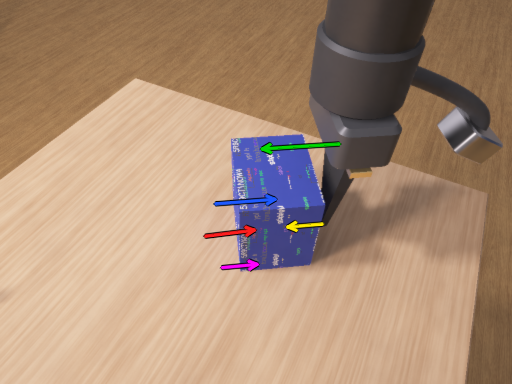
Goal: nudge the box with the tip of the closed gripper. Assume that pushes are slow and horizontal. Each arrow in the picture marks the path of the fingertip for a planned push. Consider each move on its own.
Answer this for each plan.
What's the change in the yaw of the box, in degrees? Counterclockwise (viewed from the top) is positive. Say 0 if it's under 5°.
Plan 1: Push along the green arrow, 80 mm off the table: 32
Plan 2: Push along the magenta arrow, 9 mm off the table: 14
